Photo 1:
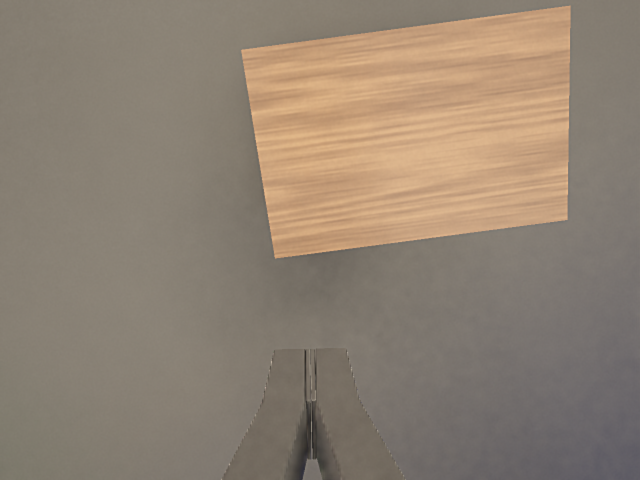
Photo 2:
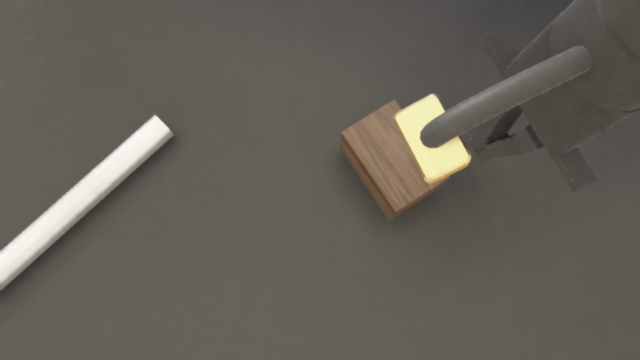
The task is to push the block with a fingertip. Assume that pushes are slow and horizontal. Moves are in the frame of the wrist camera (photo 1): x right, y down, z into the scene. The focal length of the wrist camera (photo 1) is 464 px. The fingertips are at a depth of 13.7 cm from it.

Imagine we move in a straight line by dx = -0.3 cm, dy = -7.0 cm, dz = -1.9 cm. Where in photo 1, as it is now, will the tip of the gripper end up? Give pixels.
[298, 123]

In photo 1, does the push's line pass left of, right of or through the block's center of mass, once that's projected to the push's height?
Left of it

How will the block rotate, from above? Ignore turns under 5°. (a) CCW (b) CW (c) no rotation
b

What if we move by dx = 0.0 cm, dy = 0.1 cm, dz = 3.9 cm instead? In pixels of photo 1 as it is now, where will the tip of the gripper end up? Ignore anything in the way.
[312, 351]

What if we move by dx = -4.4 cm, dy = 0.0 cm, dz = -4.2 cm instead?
[92, 439]

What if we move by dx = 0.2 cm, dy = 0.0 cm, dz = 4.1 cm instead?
[319, 346]
